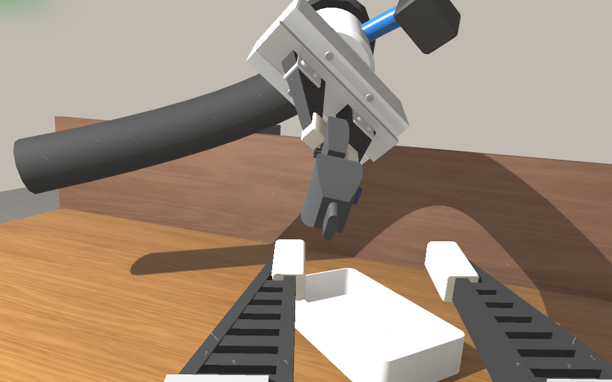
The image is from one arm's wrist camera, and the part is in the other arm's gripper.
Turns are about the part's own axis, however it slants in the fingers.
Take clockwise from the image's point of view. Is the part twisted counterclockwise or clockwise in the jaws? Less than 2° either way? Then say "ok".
Counterclockwise
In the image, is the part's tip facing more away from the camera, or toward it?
Toward
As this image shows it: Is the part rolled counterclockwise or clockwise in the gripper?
Counterclockwise
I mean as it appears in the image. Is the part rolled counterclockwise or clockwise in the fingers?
Counterclockwise
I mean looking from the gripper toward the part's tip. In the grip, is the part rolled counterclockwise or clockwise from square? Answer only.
Clockwise
